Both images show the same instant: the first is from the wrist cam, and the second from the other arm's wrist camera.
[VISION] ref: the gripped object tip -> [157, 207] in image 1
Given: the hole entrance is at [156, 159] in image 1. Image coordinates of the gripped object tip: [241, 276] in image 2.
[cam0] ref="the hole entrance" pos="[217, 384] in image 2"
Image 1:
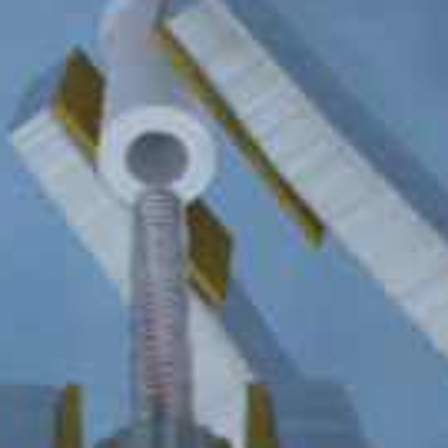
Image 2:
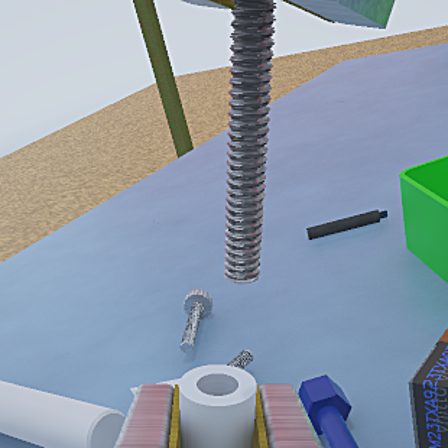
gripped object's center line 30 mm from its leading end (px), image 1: [162, 402]
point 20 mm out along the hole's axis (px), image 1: [150, 258]
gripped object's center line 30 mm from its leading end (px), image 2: [251, 69]
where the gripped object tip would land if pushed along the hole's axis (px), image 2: [238, 373]
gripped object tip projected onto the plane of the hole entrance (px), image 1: [162, 117]

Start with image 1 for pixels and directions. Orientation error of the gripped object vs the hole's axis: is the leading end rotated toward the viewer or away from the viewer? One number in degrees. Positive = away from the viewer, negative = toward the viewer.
-2.5

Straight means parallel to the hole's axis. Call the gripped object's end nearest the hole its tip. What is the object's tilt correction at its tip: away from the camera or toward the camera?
The tip needs 2.5° away from the camera.

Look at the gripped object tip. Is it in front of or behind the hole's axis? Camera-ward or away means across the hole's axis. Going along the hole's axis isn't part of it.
in front

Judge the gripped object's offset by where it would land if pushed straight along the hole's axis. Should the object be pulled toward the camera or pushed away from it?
pushed

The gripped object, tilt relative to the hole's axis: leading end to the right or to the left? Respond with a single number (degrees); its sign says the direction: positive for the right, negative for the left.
-2.6

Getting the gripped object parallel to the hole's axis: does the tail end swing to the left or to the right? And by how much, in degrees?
left, 2.6°

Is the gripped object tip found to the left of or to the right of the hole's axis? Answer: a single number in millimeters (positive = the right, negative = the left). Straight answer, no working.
0
